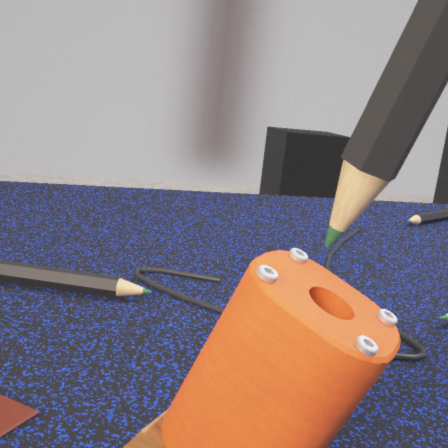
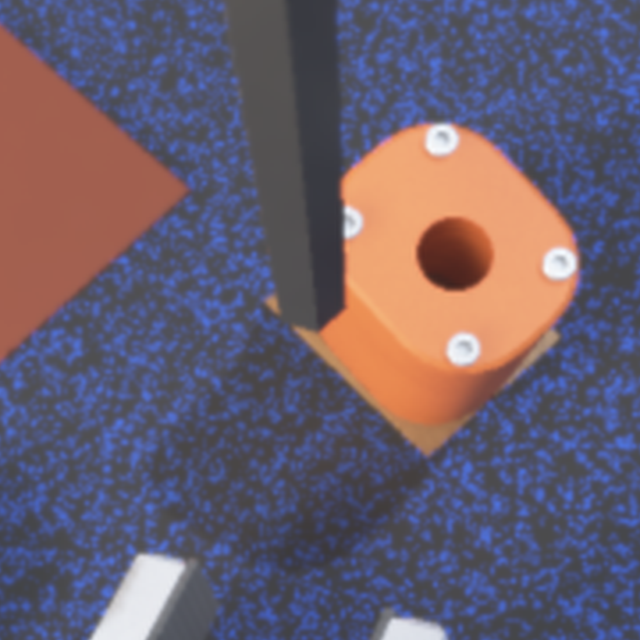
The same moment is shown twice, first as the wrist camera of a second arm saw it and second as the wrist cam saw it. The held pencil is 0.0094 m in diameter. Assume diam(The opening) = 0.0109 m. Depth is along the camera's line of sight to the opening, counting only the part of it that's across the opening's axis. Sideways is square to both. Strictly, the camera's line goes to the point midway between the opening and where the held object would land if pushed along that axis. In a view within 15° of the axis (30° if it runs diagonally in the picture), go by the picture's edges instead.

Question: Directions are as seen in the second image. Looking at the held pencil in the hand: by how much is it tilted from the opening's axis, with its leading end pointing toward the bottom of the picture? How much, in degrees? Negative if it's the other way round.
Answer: 2.2

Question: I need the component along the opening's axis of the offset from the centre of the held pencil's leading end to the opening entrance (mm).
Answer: 18.7

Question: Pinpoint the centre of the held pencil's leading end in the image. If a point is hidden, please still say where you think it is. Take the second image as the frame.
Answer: [313, 325]

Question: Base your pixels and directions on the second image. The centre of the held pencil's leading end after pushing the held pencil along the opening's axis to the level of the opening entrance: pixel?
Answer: [308, 353]

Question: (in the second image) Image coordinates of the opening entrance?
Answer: [455, 254]

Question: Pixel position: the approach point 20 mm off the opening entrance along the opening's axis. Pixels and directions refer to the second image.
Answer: [472, 216]

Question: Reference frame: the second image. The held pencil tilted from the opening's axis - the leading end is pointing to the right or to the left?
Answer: right

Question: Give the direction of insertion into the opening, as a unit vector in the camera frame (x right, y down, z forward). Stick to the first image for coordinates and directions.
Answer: [-0.43, 0.82, 0.39]

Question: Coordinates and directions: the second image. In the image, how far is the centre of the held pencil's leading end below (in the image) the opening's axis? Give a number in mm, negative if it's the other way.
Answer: 14.0

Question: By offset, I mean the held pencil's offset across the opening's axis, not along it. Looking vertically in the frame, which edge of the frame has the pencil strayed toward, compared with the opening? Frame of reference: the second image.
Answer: The bottom edge

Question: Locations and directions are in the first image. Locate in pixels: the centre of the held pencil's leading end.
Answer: [327, 246]

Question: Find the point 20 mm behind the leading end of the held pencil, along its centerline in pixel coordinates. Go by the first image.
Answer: [385, 134]

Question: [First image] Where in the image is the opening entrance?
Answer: [331, 302]

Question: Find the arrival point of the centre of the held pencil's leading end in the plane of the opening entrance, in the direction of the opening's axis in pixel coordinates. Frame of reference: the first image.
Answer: [274, 331]

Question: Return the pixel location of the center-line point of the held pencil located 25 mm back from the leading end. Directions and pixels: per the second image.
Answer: [307, 272]

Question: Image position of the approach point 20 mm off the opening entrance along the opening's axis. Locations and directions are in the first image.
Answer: [382, 225]

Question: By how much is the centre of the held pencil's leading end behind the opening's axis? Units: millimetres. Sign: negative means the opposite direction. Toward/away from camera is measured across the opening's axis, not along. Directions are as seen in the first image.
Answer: -24.0

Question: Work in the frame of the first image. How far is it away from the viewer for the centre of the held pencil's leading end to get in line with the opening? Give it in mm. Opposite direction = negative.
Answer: 24.0
